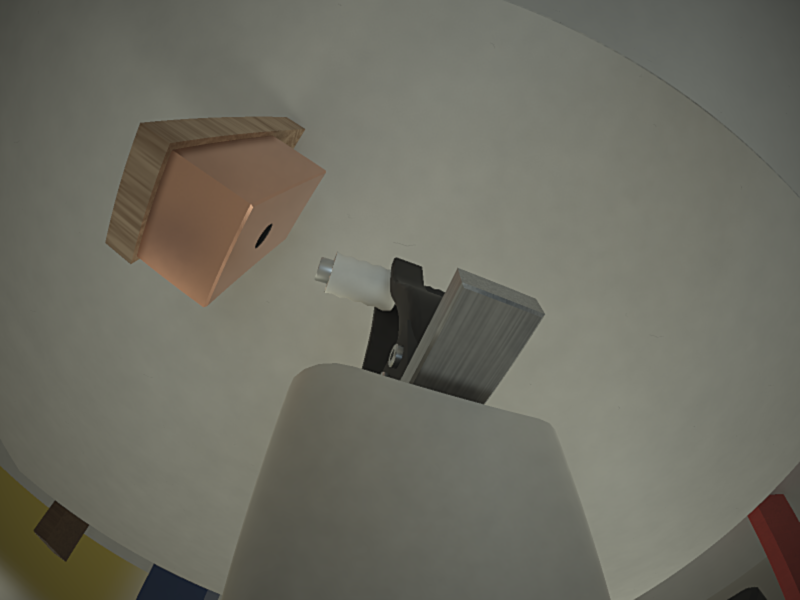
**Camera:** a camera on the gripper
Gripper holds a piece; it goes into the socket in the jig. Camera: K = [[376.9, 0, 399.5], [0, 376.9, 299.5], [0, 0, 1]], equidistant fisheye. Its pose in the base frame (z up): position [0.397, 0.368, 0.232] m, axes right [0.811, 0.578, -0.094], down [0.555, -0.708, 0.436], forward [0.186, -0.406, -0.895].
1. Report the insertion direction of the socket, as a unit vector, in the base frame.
[-1.00, 0.00, 0.00]
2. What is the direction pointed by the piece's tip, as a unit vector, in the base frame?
[-0.96, -0.24, 0.16]
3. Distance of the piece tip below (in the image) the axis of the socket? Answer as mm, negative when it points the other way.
-1.6
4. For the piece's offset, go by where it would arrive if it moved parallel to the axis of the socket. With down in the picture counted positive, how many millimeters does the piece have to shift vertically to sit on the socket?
1.6 mm
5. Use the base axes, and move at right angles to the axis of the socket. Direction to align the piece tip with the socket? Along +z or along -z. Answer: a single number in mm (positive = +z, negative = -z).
0.0
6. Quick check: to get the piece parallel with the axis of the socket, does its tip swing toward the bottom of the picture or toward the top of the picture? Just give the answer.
Up
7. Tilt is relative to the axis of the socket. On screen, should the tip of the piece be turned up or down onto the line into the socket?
up
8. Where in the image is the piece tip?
[317, 268]
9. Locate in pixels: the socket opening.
[263, 236]
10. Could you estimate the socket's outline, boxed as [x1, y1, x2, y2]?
[255, 224, 271, 247]
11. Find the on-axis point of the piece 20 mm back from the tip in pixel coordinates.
[365, 283]
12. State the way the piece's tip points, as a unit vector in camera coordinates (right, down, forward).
[-0.93, -0.29, -0.23]
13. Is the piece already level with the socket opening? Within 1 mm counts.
No
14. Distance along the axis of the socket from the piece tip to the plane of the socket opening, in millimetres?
25.8 mm
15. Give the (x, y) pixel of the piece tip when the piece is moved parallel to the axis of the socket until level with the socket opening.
[265, 232]
